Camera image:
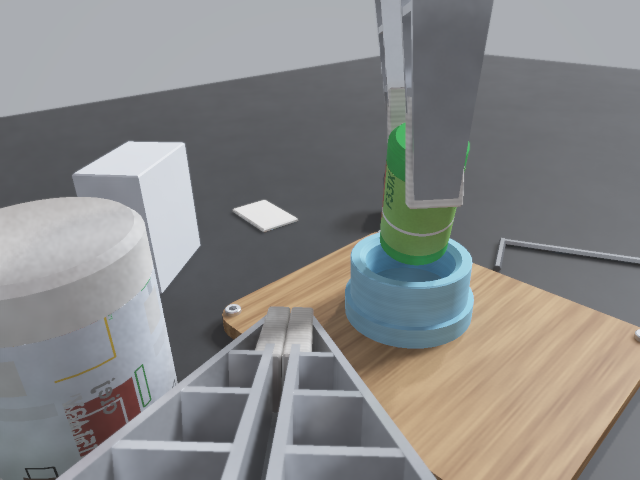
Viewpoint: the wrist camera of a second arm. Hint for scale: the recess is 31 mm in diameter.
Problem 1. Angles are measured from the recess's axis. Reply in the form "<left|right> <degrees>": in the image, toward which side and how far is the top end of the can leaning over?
right 4
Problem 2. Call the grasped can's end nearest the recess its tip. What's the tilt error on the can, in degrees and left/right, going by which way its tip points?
4° left
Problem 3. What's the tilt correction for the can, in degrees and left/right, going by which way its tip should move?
4° right
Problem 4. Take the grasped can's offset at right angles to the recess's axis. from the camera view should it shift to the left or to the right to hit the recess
to the left
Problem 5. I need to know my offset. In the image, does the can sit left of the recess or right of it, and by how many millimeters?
Right of it, 0.6 mm
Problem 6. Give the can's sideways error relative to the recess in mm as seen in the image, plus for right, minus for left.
+0.6 mm
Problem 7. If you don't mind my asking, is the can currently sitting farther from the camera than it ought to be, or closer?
closer
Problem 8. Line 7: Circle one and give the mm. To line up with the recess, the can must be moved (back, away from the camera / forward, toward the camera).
Back, away from the camera, 1.6 mm
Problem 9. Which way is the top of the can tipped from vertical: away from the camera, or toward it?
toward
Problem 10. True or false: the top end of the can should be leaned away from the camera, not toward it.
True
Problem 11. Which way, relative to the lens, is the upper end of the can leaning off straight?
Toward the lens
